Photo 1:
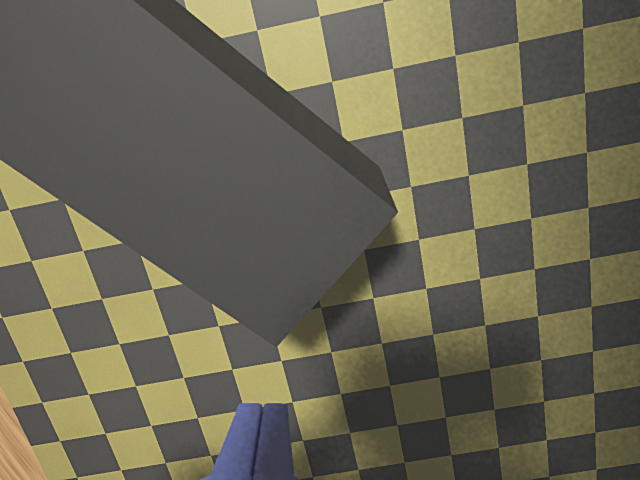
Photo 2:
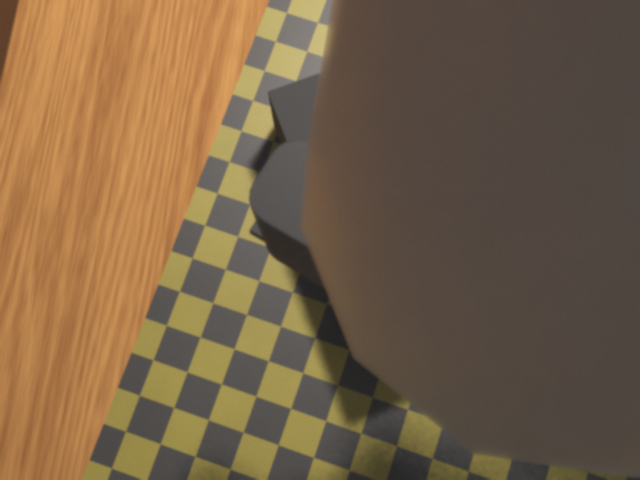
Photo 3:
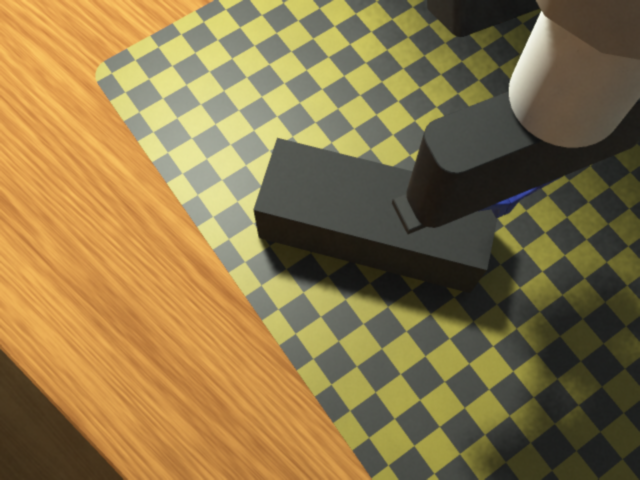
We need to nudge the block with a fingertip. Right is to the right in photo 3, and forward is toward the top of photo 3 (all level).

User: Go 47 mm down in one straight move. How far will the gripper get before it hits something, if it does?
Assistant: All the way
